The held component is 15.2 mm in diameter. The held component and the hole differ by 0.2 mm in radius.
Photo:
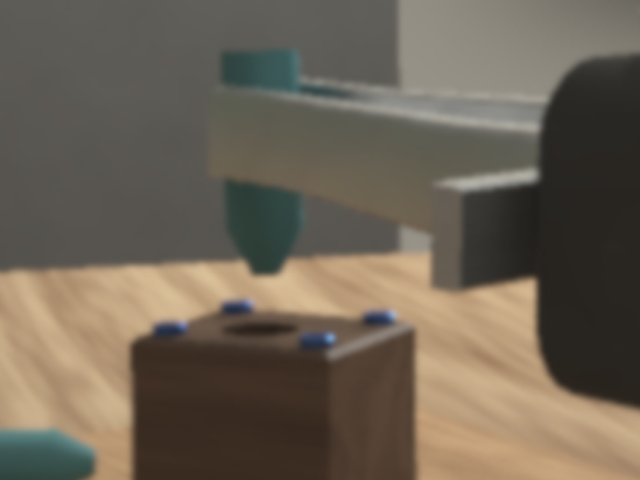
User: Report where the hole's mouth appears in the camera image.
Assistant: (259, 329)
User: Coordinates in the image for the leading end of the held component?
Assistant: (266, 275)
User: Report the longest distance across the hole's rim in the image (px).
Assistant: 80 px
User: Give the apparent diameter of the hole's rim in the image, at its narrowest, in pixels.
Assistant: 14 px
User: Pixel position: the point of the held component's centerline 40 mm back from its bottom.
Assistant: (259, 68)
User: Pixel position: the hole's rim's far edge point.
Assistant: (259, 322)
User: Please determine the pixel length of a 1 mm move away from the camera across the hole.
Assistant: 0.9
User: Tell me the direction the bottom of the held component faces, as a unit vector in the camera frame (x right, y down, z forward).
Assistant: [0.03, 1.00, -0.04]
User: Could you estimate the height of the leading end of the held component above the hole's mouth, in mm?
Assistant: 11 mm
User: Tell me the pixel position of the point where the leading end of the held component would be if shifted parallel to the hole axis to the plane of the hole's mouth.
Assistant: (266, 330)
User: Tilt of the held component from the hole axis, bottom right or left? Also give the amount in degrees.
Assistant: Right, 1.3 deg
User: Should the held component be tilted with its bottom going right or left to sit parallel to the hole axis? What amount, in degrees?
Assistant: Left, 1.3 deg
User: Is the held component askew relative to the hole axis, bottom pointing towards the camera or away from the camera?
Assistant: Towards
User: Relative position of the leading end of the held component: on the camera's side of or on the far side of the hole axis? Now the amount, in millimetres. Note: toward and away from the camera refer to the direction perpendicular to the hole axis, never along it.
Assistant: Hard to tell from this view: probably between 12 mm to the camera's side and 4 mm to the far side. I'd look again from closer, or from another side.
